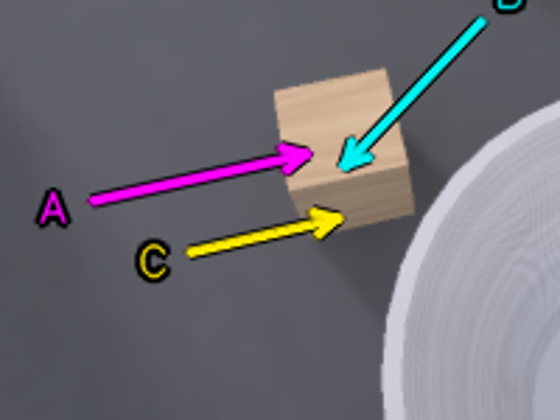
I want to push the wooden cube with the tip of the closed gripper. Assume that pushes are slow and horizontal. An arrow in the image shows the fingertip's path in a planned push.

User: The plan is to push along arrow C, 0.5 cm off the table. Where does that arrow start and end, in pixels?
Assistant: From [190, 252] to [337, 218]

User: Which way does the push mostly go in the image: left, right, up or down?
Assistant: right

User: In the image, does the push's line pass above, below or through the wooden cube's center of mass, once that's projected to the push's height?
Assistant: Below it

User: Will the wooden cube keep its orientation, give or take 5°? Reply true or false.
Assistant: false
